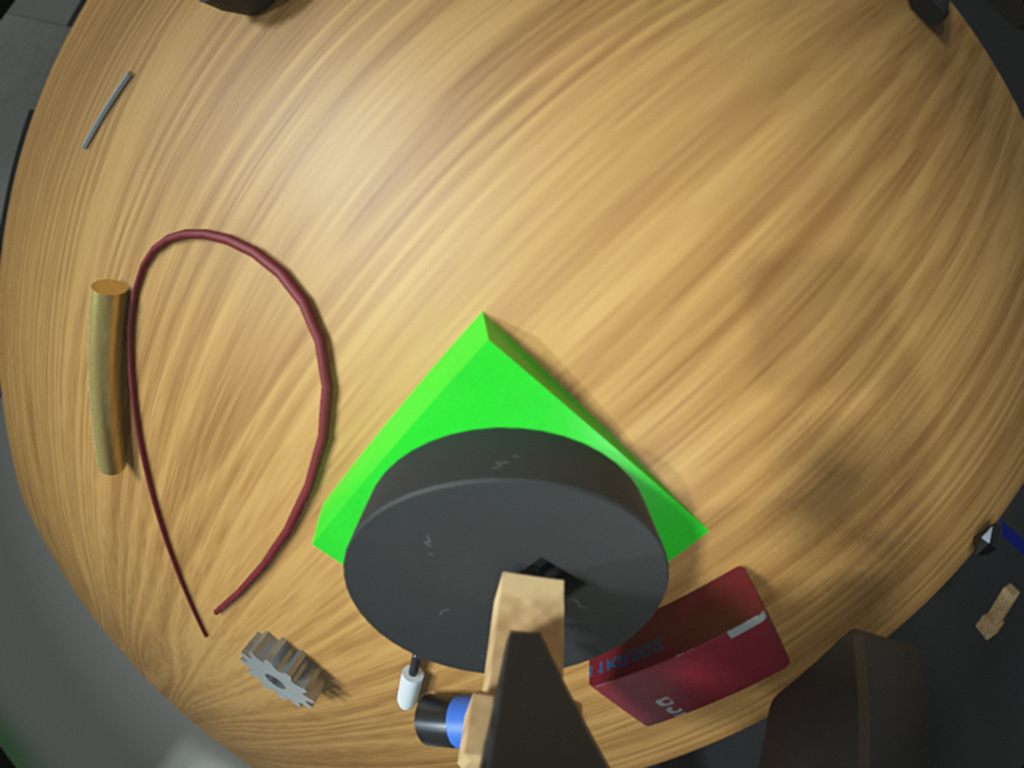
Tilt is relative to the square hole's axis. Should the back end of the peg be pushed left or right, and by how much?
Right, 5.0°
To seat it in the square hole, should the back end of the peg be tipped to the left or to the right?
right
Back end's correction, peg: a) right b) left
a
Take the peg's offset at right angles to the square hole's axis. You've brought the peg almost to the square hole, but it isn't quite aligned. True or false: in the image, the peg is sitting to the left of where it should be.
True
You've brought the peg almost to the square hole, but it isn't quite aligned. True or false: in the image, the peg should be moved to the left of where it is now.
False
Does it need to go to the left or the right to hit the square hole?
right
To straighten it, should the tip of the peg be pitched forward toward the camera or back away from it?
The tip should be pitched back away from the camera.
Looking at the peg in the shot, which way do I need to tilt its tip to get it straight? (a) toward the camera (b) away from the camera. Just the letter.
b
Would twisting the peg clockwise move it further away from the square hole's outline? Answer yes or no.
No
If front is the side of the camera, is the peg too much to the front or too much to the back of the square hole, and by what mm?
Too much to the front, 2.8 mm.
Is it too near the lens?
Yes
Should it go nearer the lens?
No
